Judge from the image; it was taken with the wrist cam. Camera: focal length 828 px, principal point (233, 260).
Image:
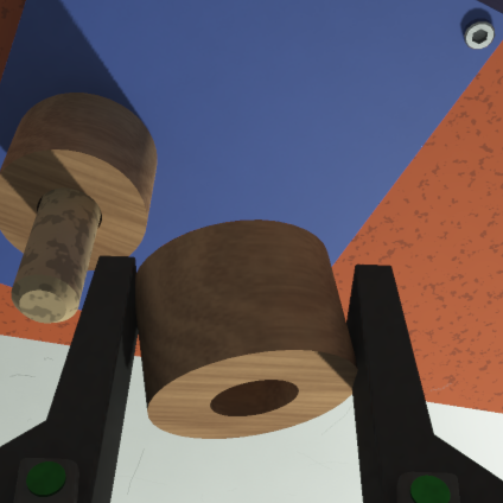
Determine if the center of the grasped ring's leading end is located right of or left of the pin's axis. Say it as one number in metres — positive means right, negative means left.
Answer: 0.031
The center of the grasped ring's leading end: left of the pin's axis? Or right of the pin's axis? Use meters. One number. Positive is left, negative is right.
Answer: -0.031
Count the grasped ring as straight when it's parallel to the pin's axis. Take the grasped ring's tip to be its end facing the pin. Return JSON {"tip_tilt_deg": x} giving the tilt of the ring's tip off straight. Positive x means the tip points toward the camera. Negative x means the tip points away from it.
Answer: {"tip_tilt_deg": 14}
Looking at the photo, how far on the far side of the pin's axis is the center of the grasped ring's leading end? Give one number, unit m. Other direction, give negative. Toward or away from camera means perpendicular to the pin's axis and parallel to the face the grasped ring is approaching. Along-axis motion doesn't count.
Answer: -0.022
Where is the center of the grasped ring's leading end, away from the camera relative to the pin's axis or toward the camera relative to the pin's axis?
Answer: toward
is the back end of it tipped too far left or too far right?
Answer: right
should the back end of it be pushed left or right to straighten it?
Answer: left
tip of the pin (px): (42, 307)
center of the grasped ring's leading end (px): (231, 275)
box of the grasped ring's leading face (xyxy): [133, 218, 327, 323]
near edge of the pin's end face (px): (44, 290)
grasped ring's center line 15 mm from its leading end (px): (246, 357)
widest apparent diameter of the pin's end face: 48 px
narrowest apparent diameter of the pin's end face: 32 px
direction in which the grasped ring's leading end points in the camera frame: [-0.16, -0.84, 0.52]
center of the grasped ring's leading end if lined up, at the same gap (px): (34, 334)
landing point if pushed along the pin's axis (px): (232, 248)
